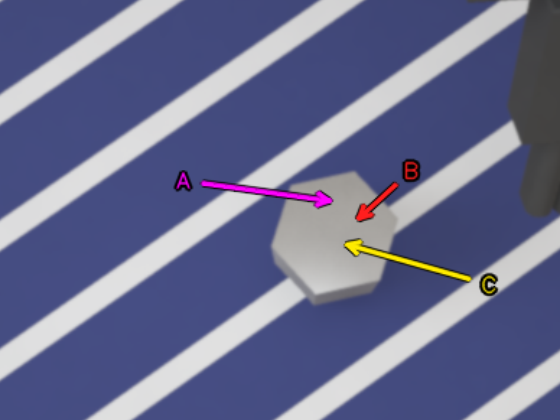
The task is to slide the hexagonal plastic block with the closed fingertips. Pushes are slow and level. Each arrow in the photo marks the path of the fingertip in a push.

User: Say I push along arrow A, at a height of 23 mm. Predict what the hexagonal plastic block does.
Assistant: It slides, and turns clockwise by about 35° (seen from above).
